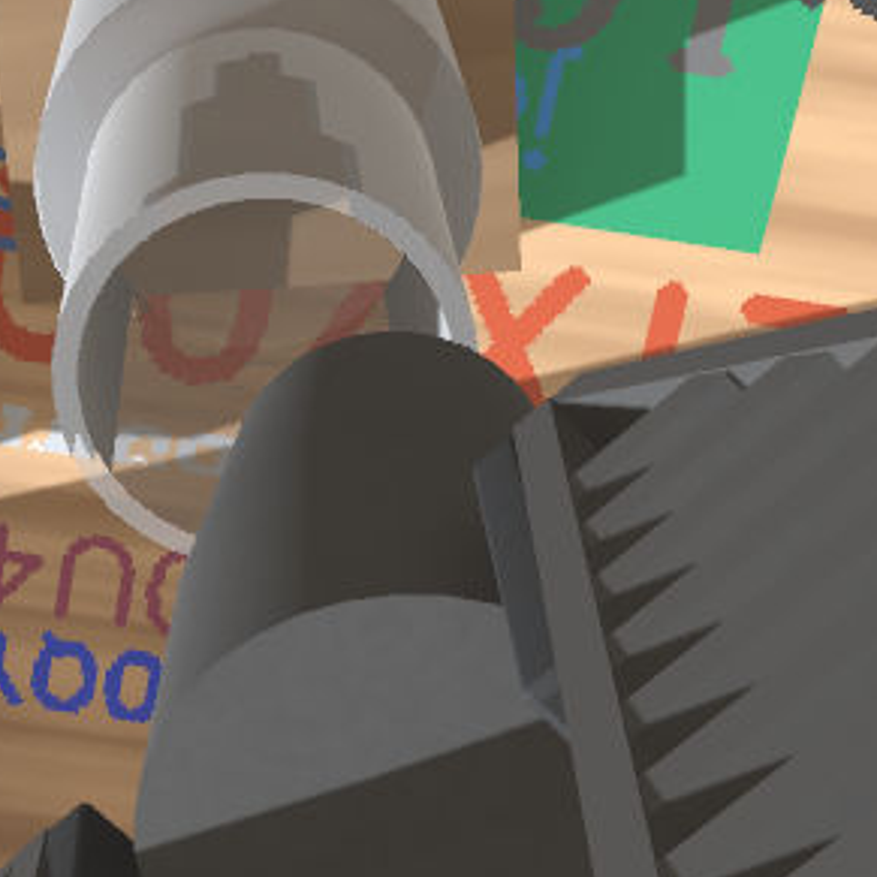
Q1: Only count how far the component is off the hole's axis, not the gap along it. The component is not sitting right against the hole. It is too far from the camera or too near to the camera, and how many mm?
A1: Too far from the camera, by 1.0 mm.
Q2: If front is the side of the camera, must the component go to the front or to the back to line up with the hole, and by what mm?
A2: To the front, 1.0 mm.
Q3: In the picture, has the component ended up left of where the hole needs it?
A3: No
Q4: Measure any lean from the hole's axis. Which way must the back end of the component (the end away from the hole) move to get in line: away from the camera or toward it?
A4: Toward it
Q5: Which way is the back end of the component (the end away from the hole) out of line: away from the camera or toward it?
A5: Away from the camera
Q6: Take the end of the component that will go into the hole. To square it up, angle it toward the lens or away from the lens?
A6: Away from the lens
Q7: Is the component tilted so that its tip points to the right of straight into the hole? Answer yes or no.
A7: yes
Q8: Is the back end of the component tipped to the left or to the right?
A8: left
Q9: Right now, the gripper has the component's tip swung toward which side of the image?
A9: Right
